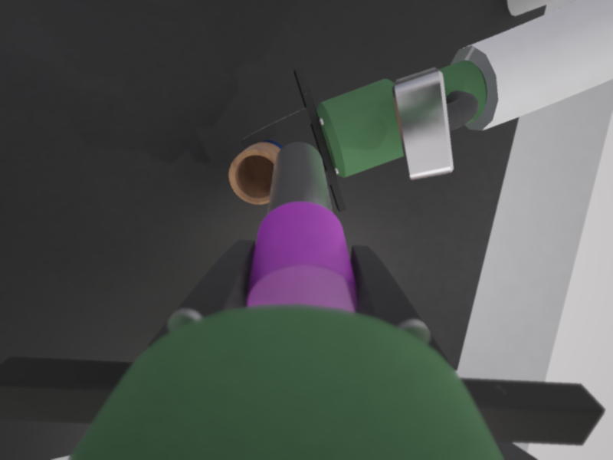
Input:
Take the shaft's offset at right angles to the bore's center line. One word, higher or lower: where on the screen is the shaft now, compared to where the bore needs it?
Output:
higher
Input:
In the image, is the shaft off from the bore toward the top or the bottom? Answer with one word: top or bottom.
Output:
top
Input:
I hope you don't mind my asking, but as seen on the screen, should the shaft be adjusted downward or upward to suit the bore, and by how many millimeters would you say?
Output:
Downward, 11 mm
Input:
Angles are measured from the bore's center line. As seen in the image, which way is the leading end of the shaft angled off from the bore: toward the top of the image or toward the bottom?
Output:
top
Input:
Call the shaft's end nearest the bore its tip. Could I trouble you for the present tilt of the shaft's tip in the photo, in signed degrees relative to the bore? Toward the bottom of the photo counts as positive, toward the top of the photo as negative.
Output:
-11°
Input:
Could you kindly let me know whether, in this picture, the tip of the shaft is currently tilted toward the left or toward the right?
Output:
The tip is tilted toward the left.
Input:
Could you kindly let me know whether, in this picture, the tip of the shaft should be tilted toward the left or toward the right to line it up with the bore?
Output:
The tip should be tilted toward the right.
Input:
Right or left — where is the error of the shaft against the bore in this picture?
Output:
Right
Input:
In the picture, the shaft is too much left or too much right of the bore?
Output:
Too much right
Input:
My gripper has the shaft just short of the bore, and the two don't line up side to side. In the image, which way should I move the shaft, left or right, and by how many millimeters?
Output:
Left, 27 mm
